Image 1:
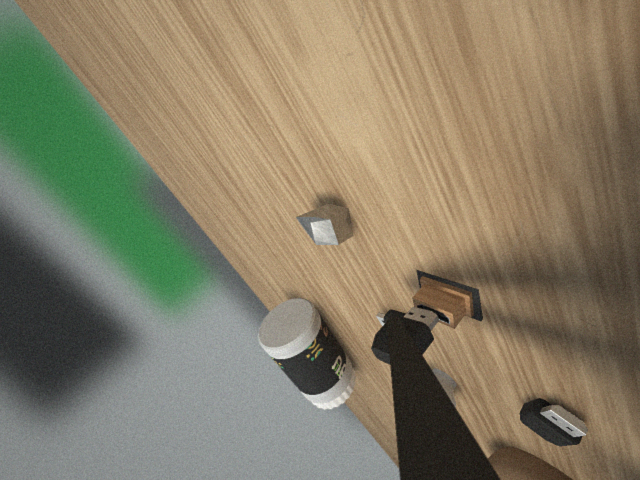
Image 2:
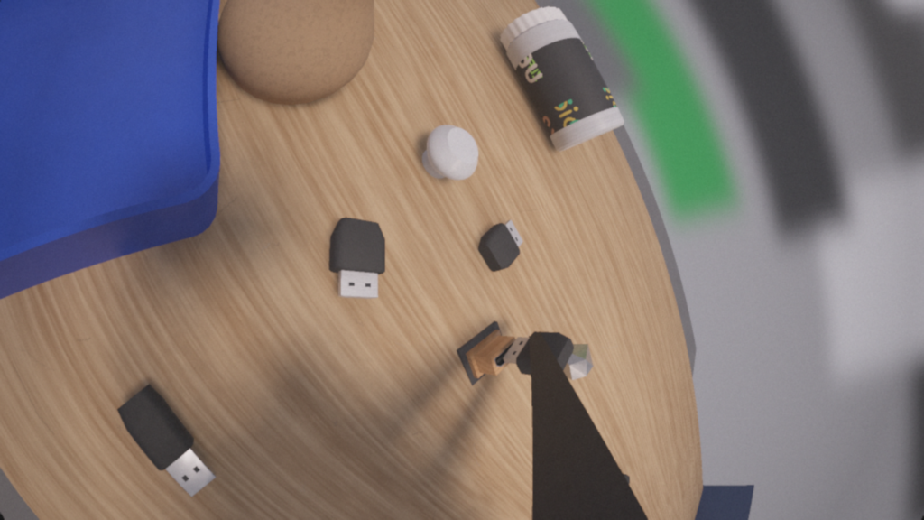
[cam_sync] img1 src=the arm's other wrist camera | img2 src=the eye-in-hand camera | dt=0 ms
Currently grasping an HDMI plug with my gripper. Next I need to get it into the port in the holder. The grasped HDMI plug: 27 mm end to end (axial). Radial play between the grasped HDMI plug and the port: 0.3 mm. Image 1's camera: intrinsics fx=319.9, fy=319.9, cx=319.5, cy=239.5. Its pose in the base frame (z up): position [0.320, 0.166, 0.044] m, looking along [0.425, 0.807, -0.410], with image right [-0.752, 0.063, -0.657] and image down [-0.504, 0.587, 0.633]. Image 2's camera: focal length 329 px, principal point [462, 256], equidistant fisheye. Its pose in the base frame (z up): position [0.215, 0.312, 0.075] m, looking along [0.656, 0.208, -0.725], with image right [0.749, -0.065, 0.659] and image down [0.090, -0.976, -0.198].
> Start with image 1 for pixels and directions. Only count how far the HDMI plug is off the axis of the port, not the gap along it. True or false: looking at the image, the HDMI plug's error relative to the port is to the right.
False

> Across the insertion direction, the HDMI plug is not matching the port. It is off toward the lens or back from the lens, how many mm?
Back from the lens, 2.2 mm.

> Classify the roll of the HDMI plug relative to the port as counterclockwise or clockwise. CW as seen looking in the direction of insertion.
counterclockwise

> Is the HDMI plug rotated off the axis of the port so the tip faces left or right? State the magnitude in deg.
0°
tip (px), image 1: [423, 312]
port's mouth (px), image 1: [432, 312]
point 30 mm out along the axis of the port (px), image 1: [391, 364]
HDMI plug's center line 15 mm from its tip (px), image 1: [404, 336]
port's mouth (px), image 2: [505, 355]
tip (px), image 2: [512, 350]
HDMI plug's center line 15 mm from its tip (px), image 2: [539, 353]
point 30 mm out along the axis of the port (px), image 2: [564, 361]
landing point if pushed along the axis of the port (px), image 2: [509, 350]
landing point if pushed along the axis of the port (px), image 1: [425, 310]
